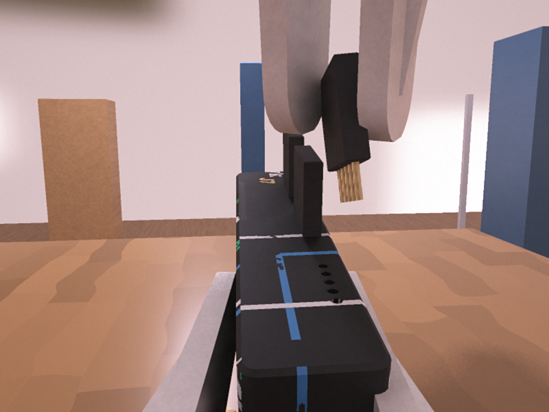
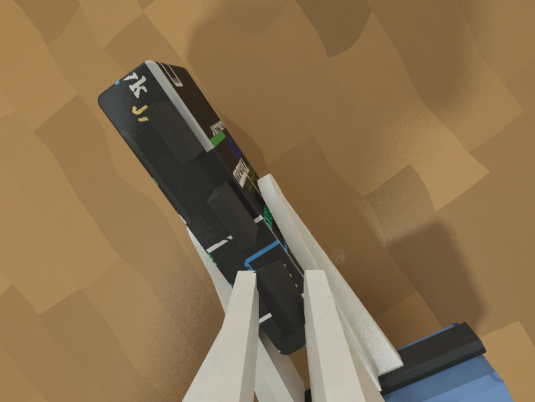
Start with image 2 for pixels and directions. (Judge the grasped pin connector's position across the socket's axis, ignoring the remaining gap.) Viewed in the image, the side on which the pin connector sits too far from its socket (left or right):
Right
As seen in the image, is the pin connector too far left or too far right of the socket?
Too far right
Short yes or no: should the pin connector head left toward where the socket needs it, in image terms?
Yes
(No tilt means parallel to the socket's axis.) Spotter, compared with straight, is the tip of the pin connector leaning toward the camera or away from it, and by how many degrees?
Away from the camera, 16.0°
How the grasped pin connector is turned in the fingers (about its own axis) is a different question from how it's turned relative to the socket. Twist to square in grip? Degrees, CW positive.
+29.8°
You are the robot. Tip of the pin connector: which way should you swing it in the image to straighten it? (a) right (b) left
b
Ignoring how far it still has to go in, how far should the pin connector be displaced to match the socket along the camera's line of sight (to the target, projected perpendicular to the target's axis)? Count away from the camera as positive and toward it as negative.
+4.6 mm
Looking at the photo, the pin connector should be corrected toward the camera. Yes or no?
No
